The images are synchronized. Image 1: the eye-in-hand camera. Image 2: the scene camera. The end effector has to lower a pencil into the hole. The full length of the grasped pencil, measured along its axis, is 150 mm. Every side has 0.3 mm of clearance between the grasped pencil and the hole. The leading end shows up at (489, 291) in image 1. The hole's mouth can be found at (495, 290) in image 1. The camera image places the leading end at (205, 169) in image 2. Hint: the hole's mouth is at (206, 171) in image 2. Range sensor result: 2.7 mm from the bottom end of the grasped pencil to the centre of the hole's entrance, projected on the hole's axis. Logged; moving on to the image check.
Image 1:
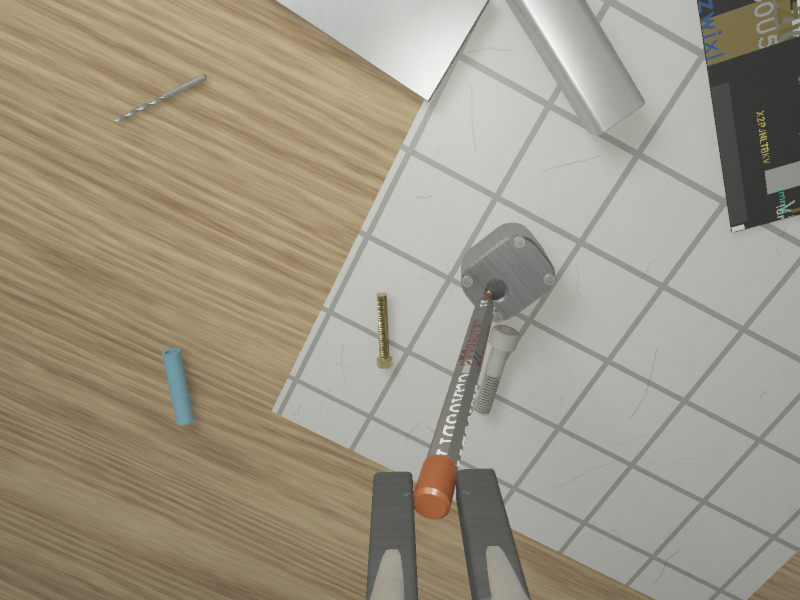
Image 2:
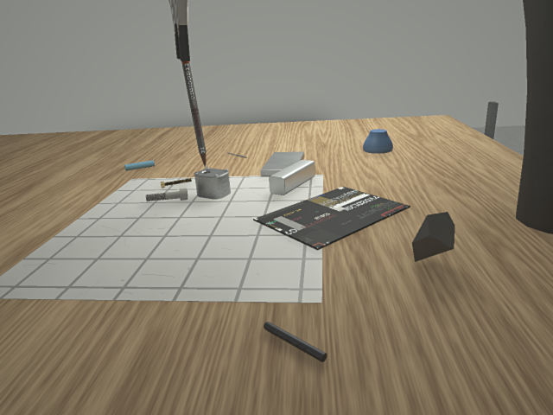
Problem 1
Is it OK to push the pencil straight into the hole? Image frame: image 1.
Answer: No. Swing the pencil's back end 8° right, pivoting on its leading end. Move the pencil 3.2 mm right and 1.2 mm farther from the camera. Then guide it straight in.
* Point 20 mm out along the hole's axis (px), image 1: (498, 304)
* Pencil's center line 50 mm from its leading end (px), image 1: (477, 334)
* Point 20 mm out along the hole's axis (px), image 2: (204, 157)
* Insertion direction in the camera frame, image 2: [0.06, 0.93, 0.37]
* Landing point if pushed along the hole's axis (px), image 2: (206, 171)
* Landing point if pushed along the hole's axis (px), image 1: (488, 289)
